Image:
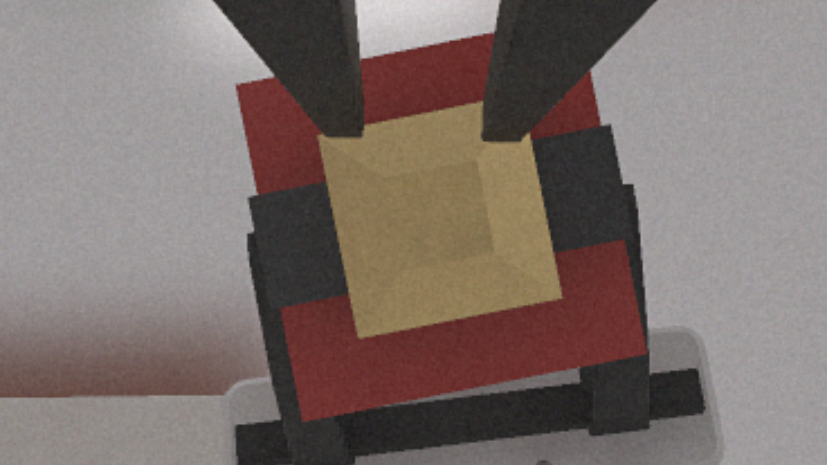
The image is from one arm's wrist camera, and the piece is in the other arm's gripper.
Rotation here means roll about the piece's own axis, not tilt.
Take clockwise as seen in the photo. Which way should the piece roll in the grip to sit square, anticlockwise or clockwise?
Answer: clockwise
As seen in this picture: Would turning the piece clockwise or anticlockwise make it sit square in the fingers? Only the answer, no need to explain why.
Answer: clockwise
